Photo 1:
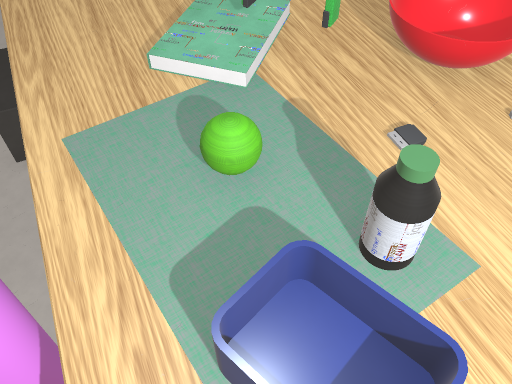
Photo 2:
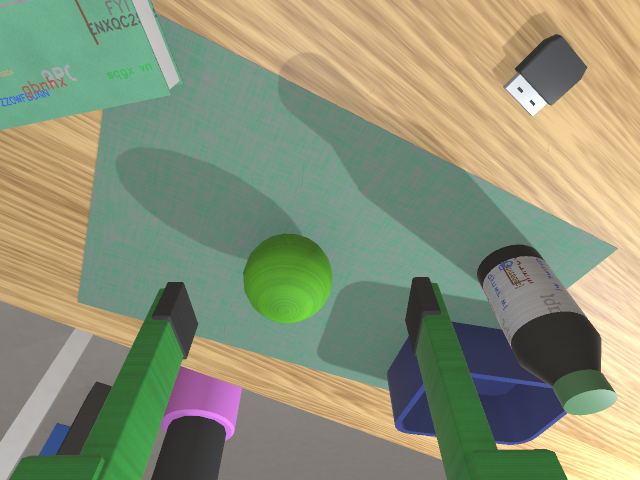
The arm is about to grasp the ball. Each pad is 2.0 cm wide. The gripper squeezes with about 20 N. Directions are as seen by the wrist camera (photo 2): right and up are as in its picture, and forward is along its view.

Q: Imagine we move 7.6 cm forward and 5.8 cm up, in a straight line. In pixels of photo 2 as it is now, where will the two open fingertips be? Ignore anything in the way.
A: [237, 180] and [376, 176]

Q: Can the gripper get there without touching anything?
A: Yes

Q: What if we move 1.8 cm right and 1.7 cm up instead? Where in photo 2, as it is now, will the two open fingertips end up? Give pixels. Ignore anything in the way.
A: [239, 257] and [456, 252]

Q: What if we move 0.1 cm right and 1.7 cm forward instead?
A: [209, 296] and [401, 292]
